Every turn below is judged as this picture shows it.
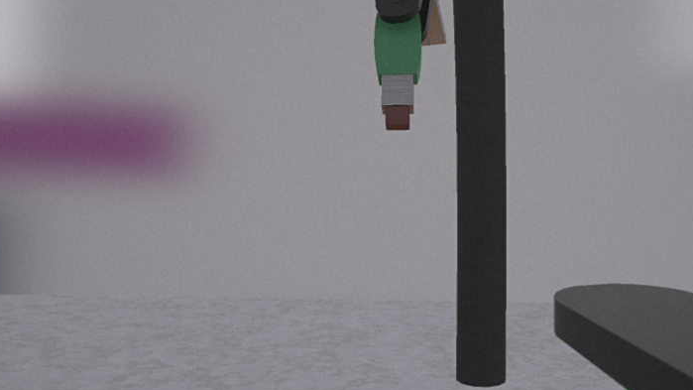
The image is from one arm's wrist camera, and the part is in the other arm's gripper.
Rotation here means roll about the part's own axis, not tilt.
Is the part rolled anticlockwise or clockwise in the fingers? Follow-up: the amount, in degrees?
9° clockwise
